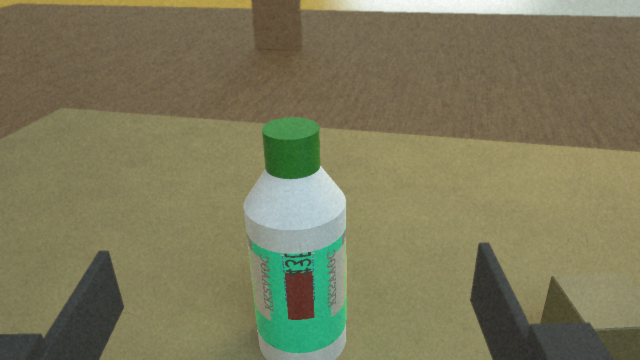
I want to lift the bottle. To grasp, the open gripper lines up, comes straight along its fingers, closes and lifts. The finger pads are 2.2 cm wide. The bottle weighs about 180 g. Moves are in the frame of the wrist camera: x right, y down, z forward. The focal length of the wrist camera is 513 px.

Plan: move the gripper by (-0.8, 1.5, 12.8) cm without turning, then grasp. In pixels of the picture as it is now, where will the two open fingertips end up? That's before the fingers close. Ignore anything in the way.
(194, 260) and (389, 256)

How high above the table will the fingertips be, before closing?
6.3 cm

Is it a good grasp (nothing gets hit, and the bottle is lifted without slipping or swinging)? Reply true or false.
true

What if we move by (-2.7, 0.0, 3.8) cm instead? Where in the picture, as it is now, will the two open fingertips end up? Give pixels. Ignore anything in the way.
(84, 259) and (370, 253)

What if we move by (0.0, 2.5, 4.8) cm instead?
(164, 319) and (436, 313)

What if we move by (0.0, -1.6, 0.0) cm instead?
(116, 227) and (471, 219)

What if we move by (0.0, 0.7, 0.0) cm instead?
(118, 301) and (473, 294)

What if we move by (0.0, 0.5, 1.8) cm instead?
(139, 281) and (457, 275)

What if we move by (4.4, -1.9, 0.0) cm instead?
(262, 216) and (619, 208)

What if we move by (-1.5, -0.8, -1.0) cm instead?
(52, 258) and (432, 250)
